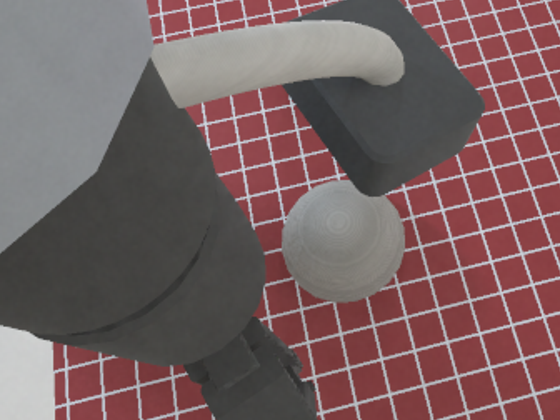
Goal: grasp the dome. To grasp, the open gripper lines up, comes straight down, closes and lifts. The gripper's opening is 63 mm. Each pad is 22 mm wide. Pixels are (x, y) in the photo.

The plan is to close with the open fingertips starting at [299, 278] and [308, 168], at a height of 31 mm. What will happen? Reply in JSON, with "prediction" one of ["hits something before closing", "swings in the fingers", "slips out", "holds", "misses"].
{"prediction": "slips out"}
